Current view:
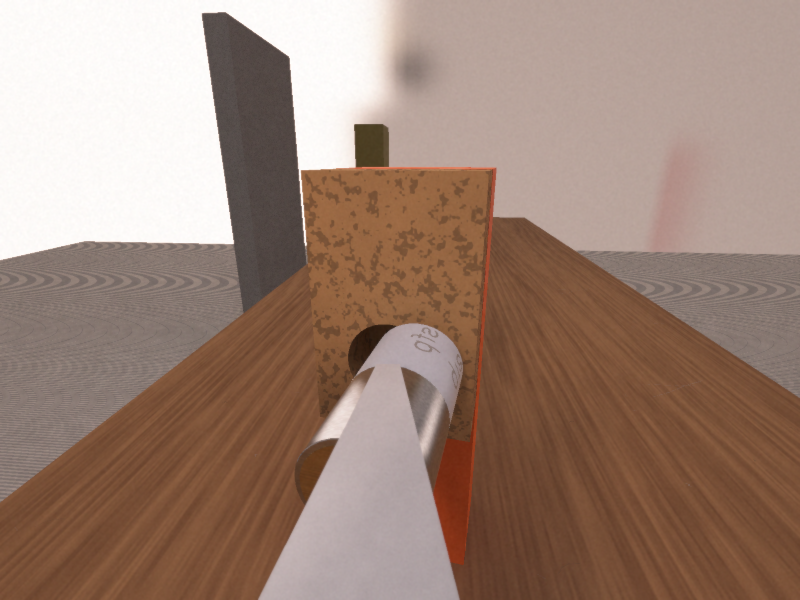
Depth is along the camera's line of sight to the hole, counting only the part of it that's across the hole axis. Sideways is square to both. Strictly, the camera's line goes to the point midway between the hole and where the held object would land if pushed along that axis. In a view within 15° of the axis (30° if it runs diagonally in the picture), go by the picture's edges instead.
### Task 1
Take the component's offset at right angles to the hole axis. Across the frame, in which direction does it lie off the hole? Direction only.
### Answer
right
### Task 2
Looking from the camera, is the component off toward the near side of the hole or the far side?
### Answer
Near side
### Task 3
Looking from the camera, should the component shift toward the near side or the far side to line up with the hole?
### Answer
Far side
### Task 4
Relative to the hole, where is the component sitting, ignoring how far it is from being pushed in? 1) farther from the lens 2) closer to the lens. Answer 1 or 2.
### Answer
2
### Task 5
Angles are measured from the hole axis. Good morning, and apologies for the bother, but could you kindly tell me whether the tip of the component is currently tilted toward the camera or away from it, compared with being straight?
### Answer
Toward
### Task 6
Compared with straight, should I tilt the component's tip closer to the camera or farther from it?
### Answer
Farther from the camera.
